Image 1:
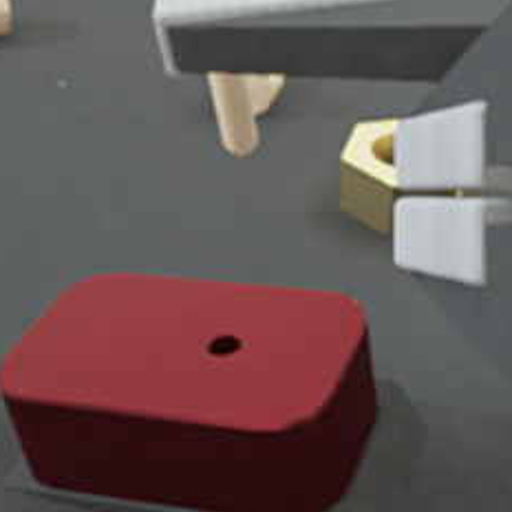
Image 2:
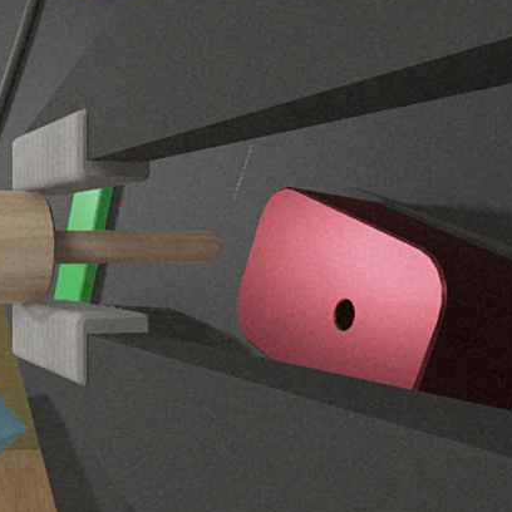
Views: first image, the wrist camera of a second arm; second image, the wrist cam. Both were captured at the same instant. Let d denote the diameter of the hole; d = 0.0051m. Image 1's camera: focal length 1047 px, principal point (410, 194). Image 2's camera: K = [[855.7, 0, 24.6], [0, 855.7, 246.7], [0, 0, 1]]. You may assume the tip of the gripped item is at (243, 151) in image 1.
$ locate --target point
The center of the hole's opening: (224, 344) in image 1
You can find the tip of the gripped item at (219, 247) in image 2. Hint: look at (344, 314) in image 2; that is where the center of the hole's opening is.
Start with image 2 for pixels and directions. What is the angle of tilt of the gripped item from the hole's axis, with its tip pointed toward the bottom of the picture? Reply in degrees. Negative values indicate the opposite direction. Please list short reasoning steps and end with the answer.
Tip at (219, 247)
30 mm back along its center line: (30, 247)
If it were straight, that would be at (31, 219)
The difference has a component of 27.9 px toward the bottom of the picture
At about 7.07 px/mm, that's 27.9 / 7.07 = 3.9 mm
Its rear end leans asin(3.9 / 30) = 7° that way, so its tip points toward the top of the picture
=> -7
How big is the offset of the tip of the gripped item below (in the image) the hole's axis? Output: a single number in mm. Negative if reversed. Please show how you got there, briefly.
Tip at (219, 247), hole at (344, 314)
Gap along the axis ≈ 28.6 mm
Pushed straight in, it lands at (377, 270)
Its miss has a component of 48.3 px toward the top of the picture
Scale that way ≈ 6.08 px/mm
Offset = 48.3 / 6.08 = 7.9 mm
=> -7.9
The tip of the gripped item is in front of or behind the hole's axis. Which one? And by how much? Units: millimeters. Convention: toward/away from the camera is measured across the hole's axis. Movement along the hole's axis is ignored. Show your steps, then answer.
Image 2: tip at (219, 247), hole at (344, 314)
Image 1: tip at (243, 151), hole at (224, 344)
Let g be the gap along the axis, d the offset away from image 2's camera, and s the offset downward in image 2
s ≈ -7.9 mm
In image 2 it looks 18.6 mm out along the axis: 0.8 g + 0.6 d + 0.02 s = 18.6
In image 1 it looks 8.5 mm across the axis (right is positive): -0.97 d - 0.26 s = 8.5
Solving: g = 28.4 mm, d = -6.6 mm
=> in front, 6.6 mm
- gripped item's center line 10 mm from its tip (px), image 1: (231, 93)
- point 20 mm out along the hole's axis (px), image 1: (200, 234)
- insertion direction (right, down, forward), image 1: [0.08, 0.85, 0.51]
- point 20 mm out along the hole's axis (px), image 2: (239, 301)
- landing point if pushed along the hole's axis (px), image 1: (273, 309)
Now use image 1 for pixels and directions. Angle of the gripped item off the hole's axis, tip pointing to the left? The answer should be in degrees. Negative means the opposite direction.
-1
